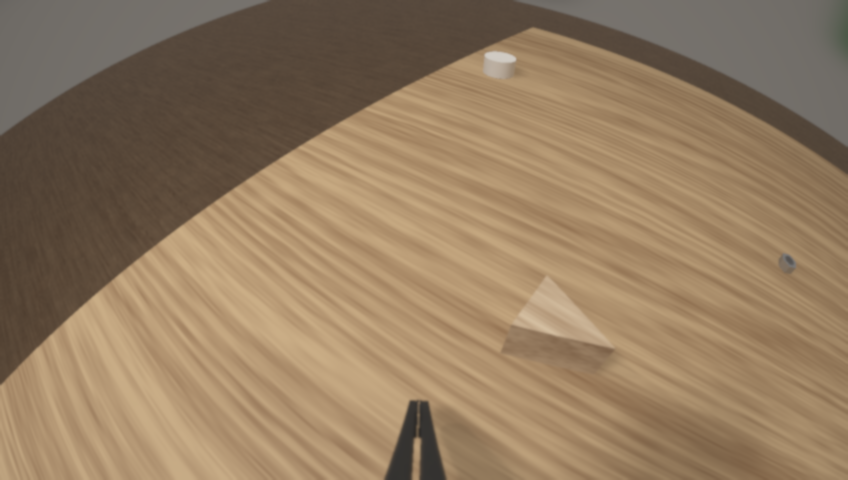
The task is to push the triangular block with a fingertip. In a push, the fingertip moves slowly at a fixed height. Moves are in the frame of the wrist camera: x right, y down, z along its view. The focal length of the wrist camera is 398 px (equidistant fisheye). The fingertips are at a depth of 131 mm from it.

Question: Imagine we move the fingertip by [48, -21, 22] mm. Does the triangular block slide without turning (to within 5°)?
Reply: No.

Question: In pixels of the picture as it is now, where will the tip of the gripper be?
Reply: [538, 330]
